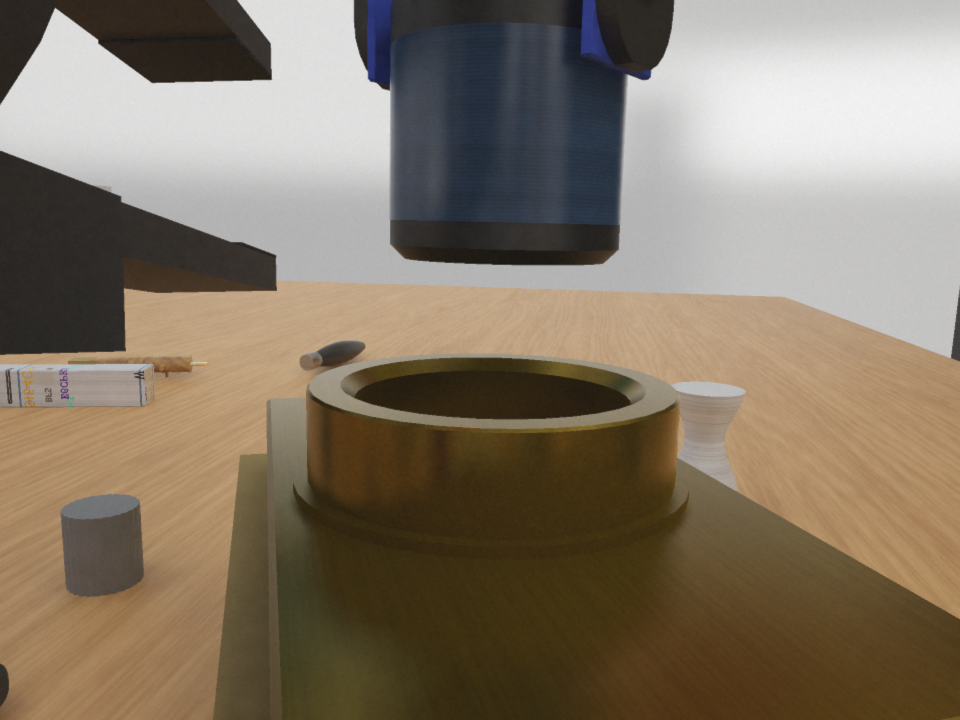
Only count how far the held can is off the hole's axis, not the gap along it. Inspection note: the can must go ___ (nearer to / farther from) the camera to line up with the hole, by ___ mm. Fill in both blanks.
Nearer to, 1.9 mm

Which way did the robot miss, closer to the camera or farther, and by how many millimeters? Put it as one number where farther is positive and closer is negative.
+1.9 mm

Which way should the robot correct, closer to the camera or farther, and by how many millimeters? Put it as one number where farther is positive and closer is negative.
-1.9 mm

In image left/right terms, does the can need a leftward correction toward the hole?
Yes

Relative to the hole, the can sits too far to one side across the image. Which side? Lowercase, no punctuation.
right

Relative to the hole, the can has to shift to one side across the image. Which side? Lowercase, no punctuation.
left
